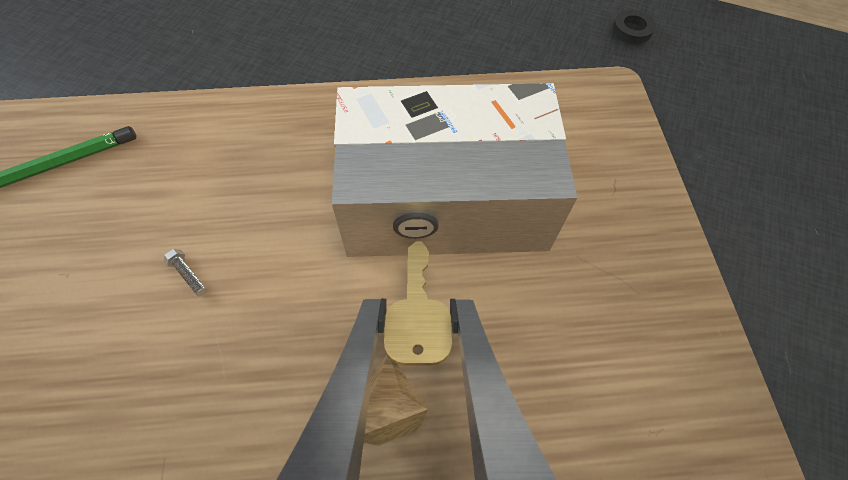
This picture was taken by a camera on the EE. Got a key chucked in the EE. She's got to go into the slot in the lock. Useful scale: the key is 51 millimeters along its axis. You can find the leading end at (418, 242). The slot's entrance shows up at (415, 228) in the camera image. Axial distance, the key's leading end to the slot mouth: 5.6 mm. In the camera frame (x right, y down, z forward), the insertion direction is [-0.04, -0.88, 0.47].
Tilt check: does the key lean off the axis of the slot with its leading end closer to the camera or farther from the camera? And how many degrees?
4° farther

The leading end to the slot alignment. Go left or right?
Left

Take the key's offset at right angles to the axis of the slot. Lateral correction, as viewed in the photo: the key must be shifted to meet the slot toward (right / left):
Left

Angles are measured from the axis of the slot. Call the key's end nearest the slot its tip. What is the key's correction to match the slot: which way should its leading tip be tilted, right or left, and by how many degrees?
Left, 2 degrees

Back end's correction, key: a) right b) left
a

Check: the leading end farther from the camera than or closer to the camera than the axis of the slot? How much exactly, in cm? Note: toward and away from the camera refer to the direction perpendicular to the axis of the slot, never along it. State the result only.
0.3 cm farther

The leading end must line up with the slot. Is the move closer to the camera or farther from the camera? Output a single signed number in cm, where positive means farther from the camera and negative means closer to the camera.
-0.3
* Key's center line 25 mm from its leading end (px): (418, 297)
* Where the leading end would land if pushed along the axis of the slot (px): (418, 231)
